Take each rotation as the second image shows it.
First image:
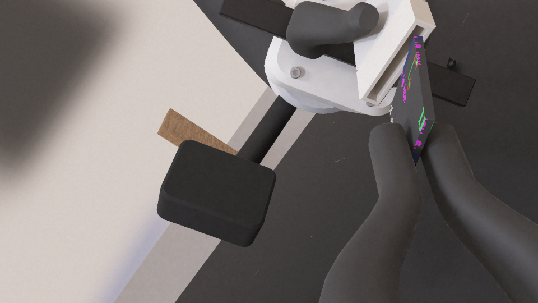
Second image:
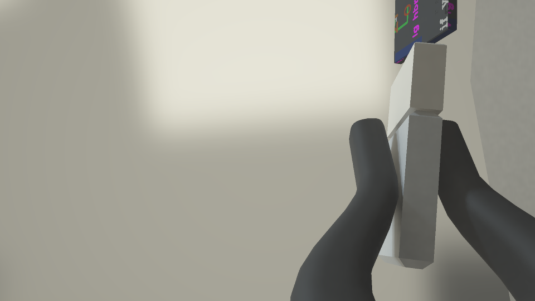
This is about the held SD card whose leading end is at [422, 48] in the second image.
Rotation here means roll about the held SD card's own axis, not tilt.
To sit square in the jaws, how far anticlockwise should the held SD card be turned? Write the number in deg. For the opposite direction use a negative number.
-5.4

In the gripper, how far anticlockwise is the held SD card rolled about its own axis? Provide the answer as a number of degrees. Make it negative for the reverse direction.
5.4
